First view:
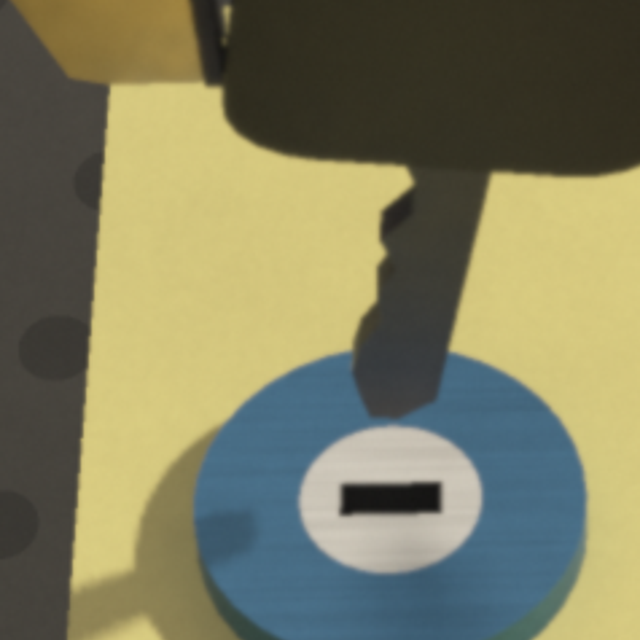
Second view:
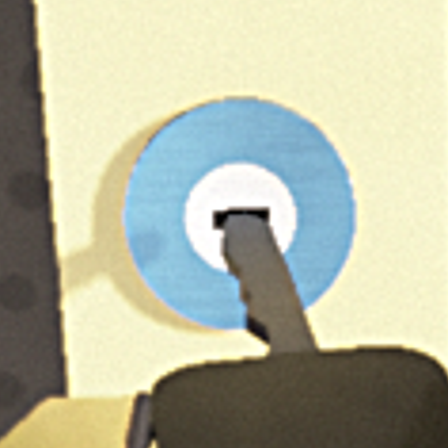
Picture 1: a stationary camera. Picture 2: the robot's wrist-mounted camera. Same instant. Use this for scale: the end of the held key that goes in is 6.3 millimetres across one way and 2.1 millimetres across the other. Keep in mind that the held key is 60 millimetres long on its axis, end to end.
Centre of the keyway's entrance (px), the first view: (390, 499)
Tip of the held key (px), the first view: (384, 404)
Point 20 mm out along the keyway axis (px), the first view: (379, 313)
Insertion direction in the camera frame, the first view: [-0.04, 0.65, 0.76]
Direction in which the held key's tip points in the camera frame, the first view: [-0.19, 0.50, 0.85]
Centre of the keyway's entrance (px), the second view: (240, 218)
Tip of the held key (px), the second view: (238, 222)
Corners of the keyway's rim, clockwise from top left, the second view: (209, 208), (270, 205), (271, 229), (211, 231)
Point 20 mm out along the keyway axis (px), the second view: (238, 263)
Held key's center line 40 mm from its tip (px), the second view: (300, 402)
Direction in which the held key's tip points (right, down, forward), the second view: [-0.14, -0.48, 0.87]
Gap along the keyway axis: 9 mm
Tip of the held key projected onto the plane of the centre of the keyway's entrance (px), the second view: (238, 205)
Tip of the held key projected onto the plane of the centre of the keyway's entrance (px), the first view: (389, 481)

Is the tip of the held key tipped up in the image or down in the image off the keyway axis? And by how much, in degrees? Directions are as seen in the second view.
Up, 10°

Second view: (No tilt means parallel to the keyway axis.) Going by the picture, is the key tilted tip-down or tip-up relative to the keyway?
tip-up

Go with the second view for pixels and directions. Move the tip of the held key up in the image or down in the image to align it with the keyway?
Down

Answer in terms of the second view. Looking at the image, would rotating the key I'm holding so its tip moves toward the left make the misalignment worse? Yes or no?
Yes

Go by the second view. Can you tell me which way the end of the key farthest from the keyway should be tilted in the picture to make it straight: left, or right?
Left

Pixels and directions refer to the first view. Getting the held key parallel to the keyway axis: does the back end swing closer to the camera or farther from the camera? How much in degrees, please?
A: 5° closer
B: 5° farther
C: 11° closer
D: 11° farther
D
